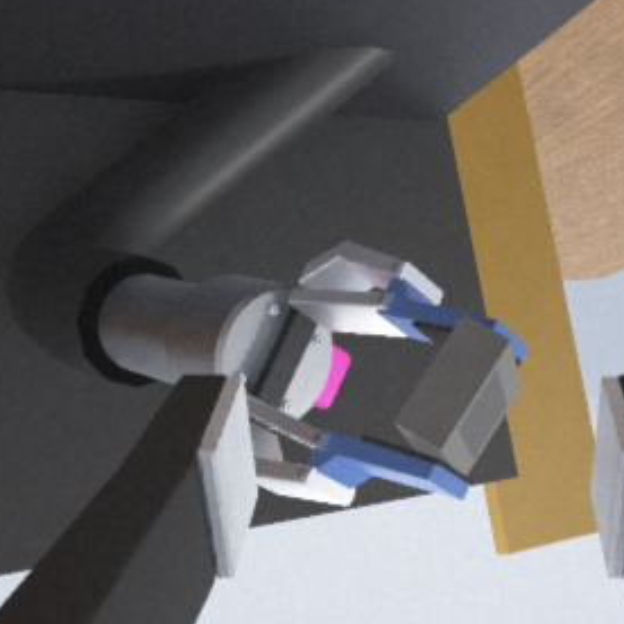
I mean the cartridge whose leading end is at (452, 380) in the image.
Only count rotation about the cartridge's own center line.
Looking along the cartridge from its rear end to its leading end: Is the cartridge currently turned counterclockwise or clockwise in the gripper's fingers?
Counterclockwise

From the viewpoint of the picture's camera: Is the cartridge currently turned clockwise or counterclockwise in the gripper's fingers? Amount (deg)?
Clockwise, 9°

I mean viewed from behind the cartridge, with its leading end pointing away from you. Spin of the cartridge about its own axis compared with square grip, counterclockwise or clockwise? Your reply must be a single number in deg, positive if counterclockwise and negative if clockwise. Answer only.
9

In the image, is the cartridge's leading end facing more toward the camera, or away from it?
Toward

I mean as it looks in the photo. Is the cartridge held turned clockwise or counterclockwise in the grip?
Clockwise
